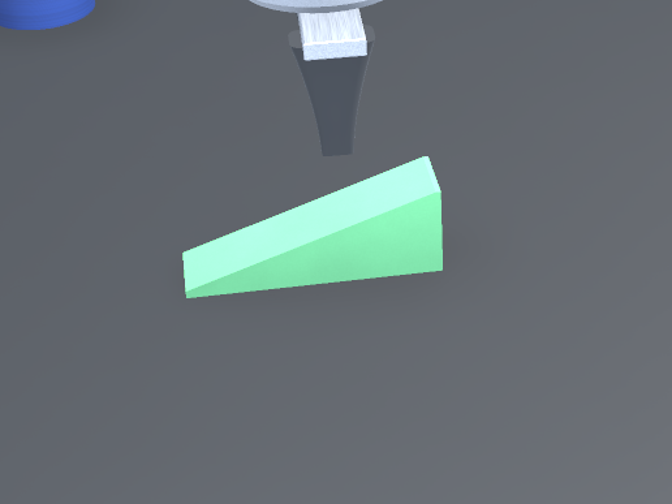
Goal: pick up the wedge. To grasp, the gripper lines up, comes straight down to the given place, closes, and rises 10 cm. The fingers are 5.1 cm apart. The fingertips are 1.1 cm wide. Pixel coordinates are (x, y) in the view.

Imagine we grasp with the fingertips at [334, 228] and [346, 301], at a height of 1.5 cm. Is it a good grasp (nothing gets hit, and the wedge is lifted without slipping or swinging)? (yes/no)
no
